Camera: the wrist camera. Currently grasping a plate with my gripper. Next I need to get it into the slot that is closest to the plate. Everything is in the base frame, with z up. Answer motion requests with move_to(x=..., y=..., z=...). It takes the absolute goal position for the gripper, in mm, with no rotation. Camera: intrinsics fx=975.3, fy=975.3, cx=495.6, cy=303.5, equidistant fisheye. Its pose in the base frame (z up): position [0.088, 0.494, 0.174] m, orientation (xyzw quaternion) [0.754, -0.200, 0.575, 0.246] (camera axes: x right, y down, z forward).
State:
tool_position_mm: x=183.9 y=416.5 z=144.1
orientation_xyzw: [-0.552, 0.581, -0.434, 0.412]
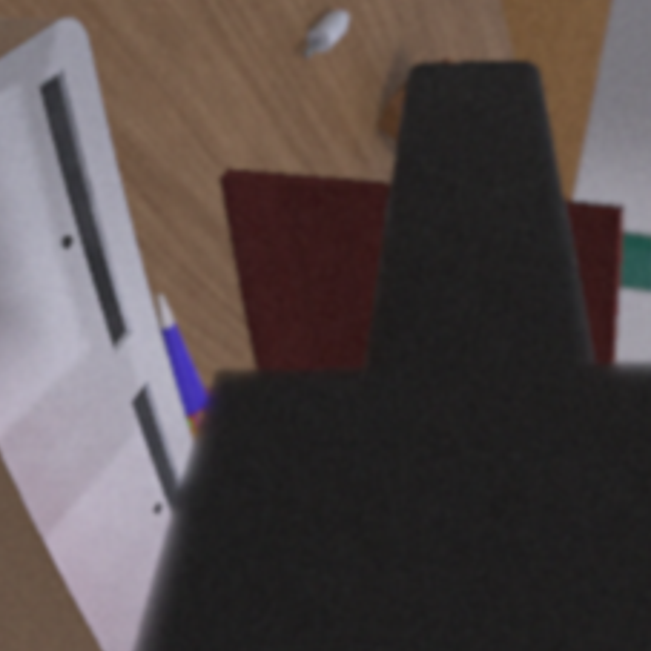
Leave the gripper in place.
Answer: move_to(x=183.9, y=416.5, z=144.1)

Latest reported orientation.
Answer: [-0.552, 0.581, -0.434, 0.412]

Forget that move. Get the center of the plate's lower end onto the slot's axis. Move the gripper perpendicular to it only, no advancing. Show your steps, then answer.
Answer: Now at x=183.9 y=416.5 z=144.1
Move by x=-0.6 y=11.6 z=0.0
x: 183.9 - 0.6 = 183.3
y: 416.5 + 11.6 = 428.1
z: 144.1 + 0.0 = 144.1
Final answer: move_to(x=183.3, y=428.1, z=144.1)
